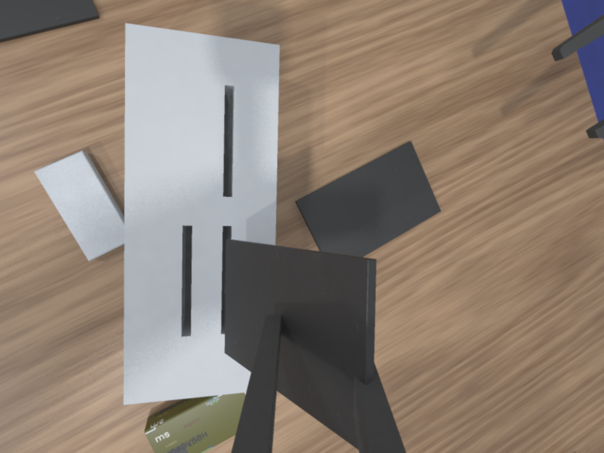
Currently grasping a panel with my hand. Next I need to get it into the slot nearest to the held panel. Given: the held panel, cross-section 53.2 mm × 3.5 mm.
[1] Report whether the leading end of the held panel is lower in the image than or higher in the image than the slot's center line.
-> lower
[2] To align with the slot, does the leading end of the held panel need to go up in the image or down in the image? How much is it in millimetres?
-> 5.3 mm up
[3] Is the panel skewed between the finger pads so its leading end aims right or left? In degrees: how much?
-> 36 deg left
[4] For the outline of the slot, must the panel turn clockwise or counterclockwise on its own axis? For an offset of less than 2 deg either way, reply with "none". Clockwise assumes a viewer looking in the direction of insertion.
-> none
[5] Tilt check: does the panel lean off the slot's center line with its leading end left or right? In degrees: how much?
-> 21 deg left
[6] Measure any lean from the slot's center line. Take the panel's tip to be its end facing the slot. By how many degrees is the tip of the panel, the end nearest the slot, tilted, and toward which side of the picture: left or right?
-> 21° to the left
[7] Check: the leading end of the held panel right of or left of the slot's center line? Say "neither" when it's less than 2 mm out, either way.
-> neither
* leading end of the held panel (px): (228, 296)
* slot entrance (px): (226, 280)
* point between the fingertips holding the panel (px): (311, 322)
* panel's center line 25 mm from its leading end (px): (254, 307)
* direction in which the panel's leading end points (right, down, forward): [-0.59, -0.03, 0.80]
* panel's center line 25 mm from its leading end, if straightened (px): (232, 310)
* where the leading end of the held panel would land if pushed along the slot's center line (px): (226, 290)
